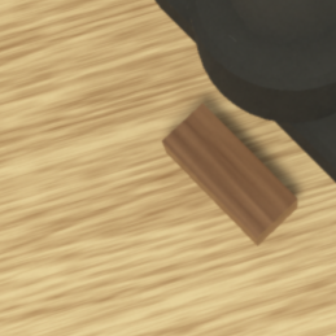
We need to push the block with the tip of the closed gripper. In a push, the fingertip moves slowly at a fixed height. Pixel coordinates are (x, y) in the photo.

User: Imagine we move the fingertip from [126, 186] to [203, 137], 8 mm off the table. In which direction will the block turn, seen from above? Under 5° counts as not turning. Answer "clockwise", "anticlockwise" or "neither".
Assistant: clockwise
